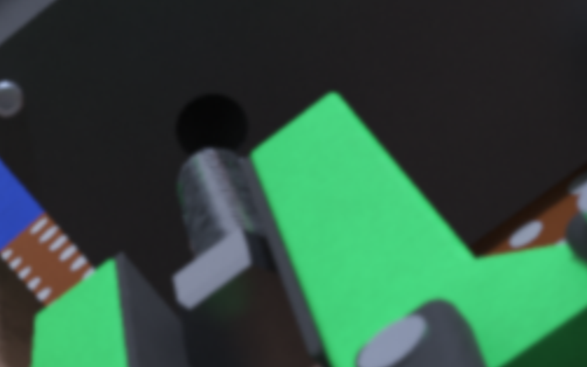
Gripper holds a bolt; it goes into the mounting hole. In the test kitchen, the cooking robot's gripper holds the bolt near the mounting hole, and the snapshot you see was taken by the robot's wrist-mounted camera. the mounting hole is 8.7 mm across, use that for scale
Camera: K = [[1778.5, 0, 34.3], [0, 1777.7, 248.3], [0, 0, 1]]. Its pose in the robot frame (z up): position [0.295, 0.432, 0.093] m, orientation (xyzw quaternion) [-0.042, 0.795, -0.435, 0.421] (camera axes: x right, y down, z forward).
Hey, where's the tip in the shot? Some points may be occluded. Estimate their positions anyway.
(214,183)

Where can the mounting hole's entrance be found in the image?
(212,128)

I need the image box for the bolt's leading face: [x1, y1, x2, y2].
[177, 148, 251, 218]

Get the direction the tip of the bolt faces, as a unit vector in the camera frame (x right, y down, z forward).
[0.00, -0.35, 0.94]

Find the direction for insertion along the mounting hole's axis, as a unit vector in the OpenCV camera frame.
[0.00, -0.35, 0.94]

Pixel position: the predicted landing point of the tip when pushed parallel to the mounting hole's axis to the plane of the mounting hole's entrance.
(193,114)

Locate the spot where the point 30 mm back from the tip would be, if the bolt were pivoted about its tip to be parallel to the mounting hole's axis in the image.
(247,288)

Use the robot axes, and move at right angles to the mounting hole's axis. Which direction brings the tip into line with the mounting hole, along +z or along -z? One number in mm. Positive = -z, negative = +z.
+3

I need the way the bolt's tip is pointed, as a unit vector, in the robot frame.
[0.56, -0.83, 0.00]

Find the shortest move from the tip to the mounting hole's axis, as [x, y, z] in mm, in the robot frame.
[-0.5, -0.4, -2.8]

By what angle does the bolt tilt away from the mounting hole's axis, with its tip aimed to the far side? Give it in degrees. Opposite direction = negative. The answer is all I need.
0

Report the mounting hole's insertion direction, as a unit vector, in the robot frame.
[0.56, -0.83, 0.00]

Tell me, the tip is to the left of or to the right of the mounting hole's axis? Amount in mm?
left, 2 mm
